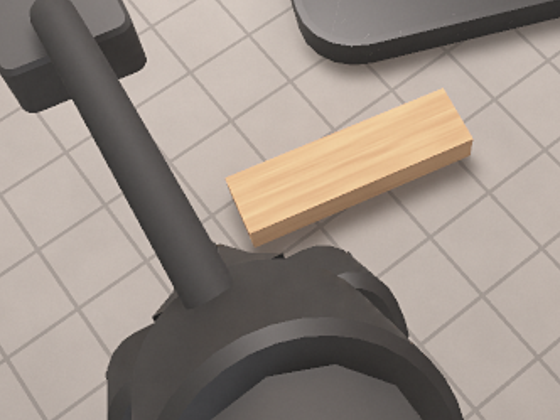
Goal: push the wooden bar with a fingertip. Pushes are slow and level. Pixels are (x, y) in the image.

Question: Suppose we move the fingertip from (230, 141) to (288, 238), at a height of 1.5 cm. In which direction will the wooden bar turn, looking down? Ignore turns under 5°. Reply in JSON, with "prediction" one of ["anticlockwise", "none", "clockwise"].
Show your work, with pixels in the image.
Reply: In the image, it goes mostly down.
The center of mass is at (350, 166).
The push's line passes left of the center of mass.
Pushing down, left of the center of mass, turns it counterclockwise.
Answer: {"prediction": "anticlockwise"}
